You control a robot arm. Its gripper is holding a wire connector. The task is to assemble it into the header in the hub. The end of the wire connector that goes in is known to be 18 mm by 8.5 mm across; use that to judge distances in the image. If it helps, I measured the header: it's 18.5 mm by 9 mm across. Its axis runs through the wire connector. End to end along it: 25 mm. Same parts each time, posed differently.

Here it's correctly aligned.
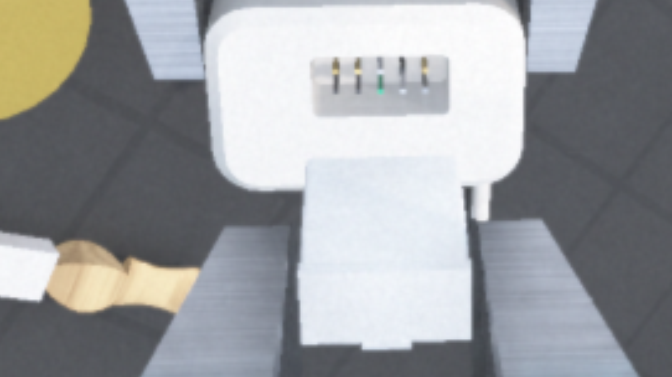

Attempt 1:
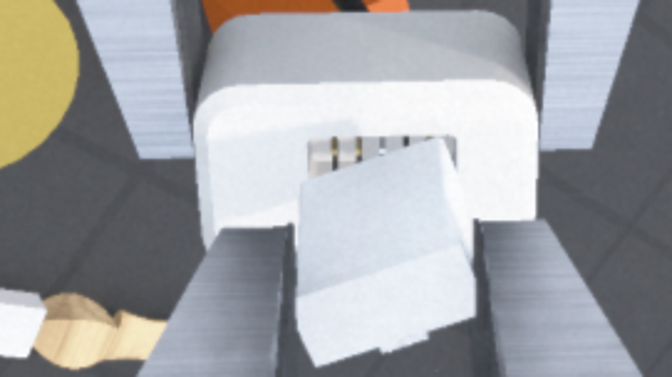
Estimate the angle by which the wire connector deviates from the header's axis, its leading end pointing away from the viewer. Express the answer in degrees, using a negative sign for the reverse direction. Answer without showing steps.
0
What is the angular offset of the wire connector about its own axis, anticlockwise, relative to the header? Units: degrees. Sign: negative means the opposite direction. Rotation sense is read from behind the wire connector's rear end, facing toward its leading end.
19
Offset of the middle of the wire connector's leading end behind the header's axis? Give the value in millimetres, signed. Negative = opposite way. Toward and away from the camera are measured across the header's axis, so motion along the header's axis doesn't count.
-2
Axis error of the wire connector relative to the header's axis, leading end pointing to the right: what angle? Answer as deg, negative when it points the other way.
-1
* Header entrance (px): (382, 167)
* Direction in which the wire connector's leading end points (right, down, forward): [-0.07, -0.50, 0.87]

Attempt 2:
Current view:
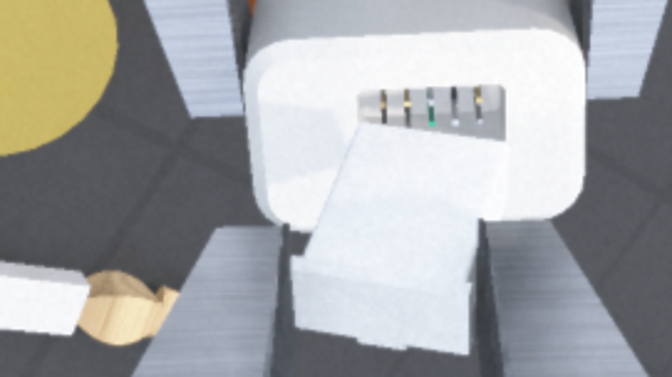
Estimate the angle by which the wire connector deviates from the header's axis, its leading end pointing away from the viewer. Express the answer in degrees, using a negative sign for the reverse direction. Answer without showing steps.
-12
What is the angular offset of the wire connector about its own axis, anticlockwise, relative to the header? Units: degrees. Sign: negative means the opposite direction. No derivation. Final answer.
-2
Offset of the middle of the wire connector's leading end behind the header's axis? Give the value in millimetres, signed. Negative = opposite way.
-2
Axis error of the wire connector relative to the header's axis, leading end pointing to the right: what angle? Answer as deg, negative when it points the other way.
17
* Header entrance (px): (432, 119)
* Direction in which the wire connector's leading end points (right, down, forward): [0.22, -0.66, 0.72]

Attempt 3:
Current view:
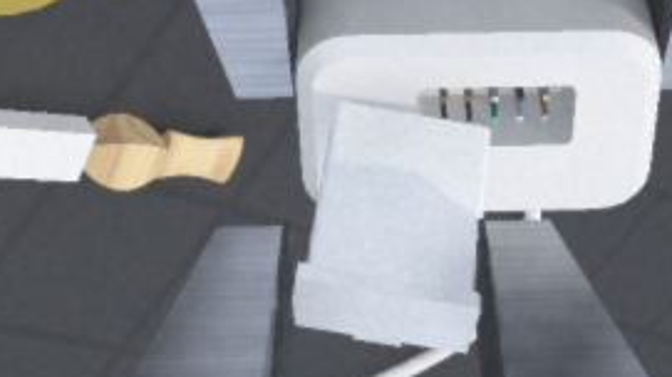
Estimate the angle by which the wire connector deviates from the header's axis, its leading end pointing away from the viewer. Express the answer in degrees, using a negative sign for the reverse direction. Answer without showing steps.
-10
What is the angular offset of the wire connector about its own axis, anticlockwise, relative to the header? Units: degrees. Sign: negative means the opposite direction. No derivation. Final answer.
-9
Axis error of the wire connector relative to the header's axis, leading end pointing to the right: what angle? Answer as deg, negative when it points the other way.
9
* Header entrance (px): (496, 117)
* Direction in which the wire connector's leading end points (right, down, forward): [0.08, -0.78, 0.62]

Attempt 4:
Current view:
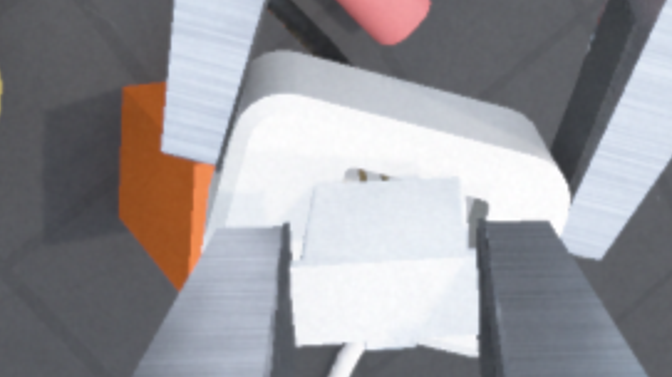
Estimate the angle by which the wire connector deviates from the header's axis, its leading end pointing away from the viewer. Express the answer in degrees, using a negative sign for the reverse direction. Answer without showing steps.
0
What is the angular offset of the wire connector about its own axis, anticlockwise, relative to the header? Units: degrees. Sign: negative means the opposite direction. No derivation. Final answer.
20
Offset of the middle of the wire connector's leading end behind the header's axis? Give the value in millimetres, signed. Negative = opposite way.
-2
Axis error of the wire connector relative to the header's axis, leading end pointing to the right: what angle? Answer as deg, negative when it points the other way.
6
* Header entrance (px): (409, 217)
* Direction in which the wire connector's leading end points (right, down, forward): [-0.02, -0.35, 0.94]

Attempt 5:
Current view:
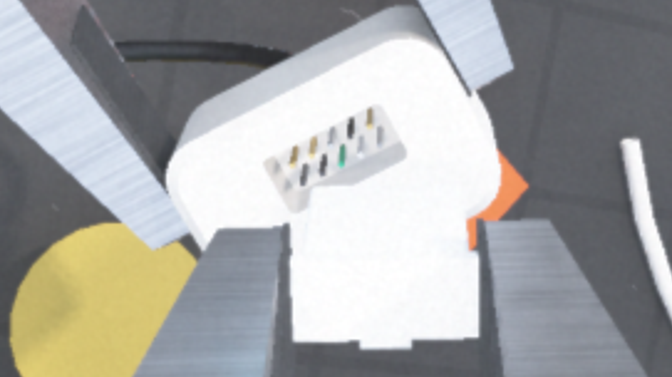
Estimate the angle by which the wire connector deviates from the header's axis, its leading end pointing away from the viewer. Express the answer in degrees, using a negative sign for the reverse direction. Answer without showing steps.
0
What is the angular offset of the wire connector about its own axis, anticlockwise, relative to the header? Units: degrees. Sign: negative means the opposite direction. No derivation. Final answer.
-27
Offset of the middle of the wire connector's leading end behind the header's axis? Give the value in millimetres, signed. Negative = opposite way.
-2
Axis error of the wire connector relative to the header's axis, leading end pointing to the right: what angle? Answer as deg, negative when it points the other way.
0
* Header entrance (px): (335, 159)
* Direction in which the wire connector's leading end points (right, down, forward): [-0.05, -0.32, 0.95]

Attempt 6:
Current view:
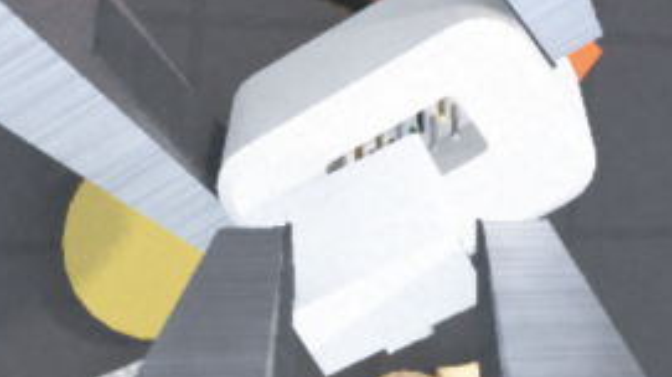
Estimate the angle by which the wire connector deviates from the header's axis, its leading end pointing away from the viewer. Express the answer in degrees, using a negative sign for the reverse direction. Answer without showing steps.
1
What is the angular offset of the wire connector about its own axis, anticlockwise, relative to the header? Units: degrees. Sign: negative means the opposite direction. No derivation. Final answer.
-7
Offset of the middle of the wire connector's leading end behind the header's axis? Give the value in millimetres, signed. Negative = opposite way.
3
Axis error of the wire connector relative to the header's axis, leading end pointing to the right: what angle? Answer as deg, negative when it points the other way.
-7
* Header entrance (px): (407, 157)
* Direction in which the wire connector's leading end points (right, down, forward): [-0.16, -0.47, 0.87]
